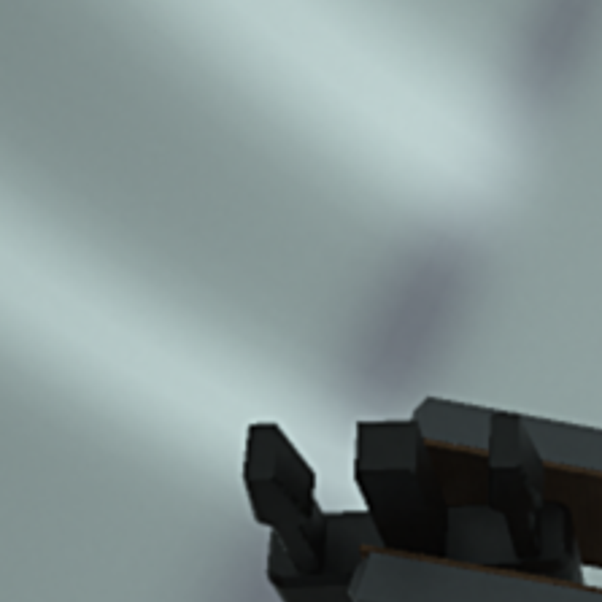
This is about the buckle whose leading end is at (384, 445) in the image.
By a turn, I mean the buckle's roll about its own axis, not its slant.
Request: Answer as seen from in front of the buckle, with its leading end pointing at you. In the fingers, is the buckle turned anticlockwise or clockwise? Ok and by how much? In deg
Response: 14 degrees anticlockwise
